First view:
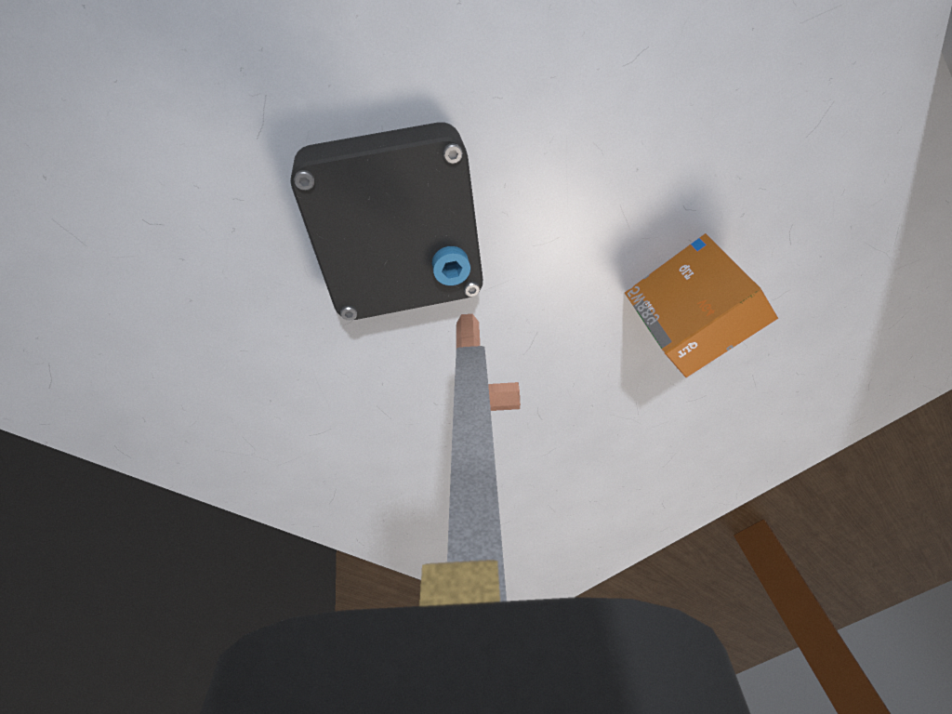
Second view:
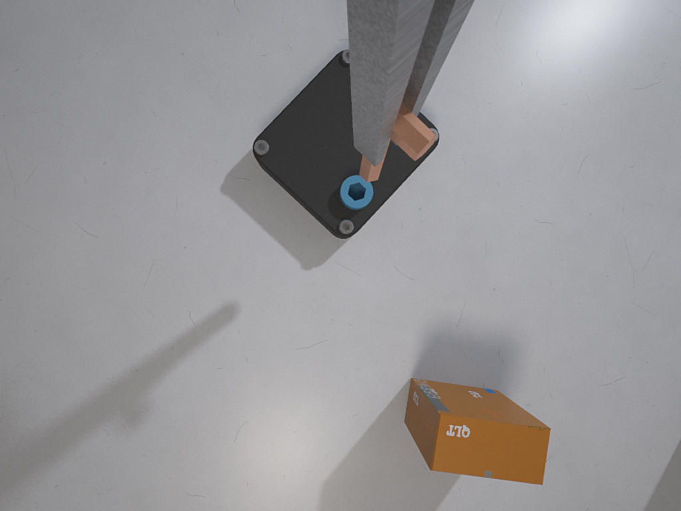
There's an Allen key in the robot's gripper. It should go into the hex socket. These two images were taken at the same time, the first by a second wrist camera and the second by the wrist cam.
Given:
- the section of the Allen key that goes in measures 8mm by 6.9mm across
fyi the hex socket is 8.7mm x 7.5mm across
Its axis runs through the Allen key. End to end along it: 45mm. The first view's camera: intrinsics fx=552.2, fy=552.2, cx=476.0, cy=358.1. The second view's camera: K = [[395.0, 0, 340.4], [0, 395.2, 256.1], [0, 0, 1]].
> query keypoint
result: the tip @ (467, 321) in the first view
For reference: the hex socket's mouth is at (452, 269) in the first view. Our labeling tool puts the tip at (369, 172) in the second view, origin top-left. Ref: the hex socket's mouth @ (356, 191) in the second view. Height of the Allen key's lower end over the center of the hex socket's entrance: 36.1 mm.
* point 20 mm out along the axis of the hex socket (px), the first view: (459, 298)
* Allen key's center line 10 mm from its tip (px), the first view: (468, 337)
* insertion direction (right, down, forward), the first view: [-0.17, -0.65, 0.74]
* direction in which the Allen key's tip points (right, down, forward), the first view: [-0.03, -0.60, 0.80]
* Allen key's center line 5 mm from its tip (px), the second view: (371, 167)
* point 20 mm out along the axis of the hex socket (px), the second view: (361, 182)
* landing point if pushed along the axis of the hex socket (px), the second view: (359, 190)
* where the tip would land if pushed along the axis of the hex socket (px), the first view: (453, 267)

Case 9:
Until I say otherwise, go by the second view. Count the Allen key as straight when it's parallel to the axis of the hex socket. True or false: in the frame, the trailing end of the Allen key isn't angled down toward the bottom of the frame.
True

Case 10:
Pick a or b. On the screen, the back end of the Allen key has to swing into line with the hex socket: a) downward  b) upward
a

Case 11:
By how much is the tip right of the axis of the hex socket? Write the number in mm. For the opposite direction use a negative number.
1

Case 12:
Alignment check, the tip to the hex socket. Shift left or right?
left

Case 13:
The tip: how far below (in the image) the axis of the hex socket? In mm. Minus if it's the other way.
0
